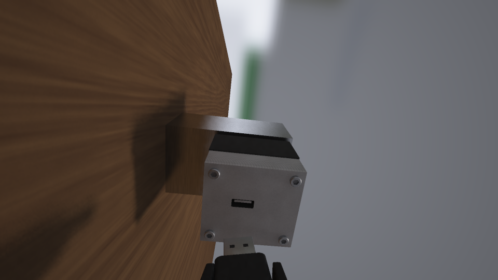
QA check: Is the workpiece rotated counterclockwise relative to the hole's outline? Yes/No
Yes
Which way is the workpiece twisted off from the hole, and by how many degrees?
Counterclockwise, 6°
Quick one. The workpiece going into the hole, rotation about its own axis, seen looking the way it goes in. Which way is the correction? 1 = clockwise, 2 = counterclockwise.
1
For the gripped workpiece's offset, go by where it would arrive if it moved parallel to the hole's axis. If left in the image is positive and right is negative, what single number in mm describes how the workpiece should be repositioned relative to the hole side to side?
-1.9 mm
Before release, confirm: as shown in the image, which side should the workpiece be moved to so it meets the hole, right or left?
Right
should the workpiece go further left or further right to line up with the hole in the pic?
further right
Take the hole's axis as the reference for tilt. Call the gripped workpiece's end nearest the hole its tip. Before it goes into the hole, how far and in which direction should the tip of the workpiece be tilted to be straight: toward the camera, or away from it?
9° toward the camera
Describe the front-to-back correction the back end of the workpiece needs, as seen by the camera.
Leaning away from the camera
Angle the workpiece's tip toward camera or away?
toward
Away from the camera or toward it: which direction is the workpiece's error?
Toward the camera.
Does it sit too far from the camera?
No.
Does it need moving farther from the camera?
Yes.
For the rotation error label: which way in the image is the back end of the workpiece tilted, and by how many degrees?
Right, 5°
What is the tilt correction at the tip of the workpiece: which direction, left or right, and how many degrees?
Right, 5°
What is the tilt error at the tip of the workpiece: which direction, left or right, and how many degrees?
Left, 5°
